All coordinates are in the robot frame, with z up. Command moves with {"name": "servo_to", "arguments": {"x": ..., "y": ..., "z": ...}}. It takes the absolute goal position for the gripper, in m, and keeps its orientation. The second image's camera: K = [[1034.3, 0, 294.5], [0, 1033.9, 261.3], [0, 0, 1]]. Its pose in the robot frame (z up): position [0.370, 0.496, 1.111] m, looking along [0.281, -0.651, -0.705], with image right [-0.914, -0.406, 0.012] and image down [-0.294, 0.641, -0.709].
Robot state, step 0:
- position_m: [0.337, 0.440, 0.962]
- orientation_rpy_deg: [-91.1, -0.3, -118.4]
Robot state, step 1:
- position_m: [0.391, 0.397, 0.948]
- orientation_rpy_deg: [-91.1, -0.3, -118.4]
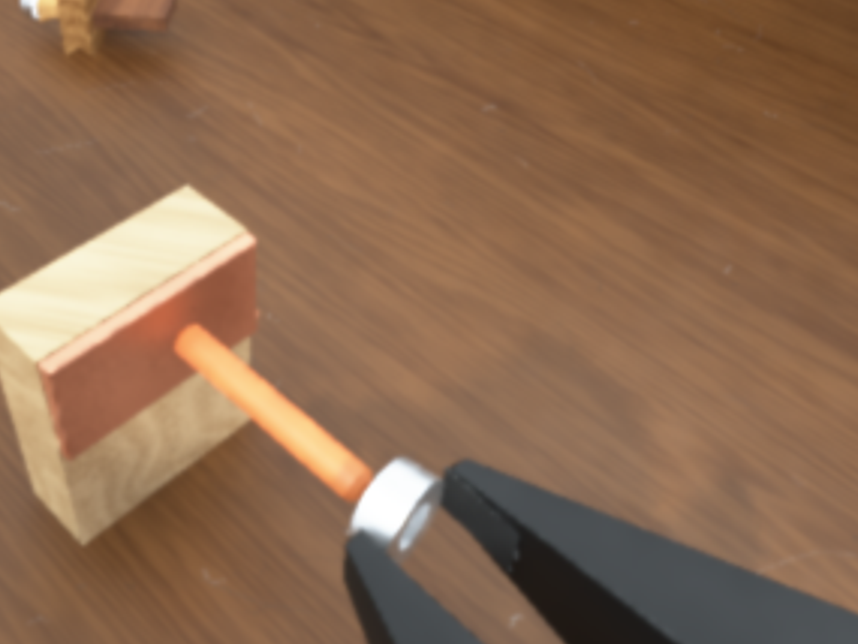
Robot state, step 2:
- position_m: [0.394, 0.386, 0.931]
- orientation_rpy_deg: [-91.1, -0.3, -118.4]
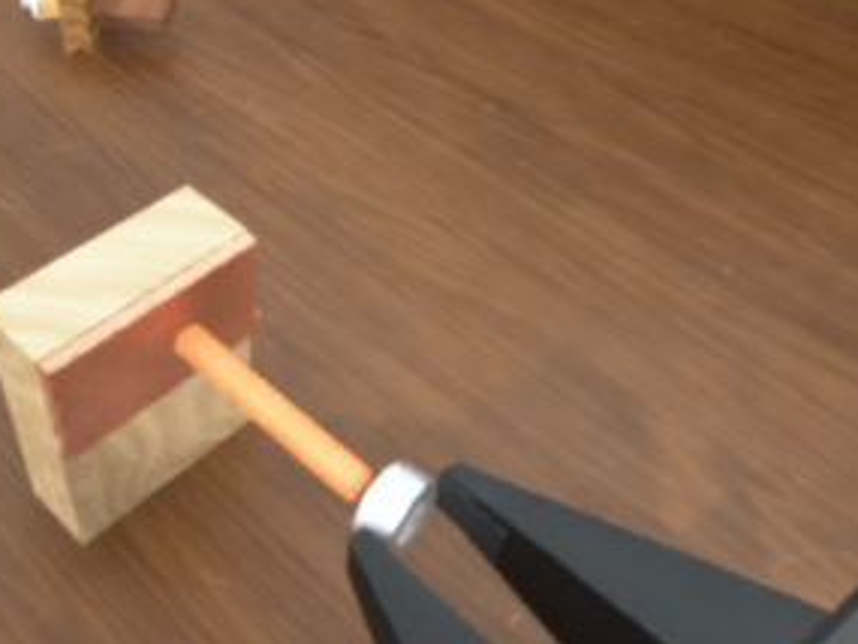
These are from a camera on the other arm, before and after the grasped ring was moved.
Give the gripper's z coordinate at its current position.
0.931 m
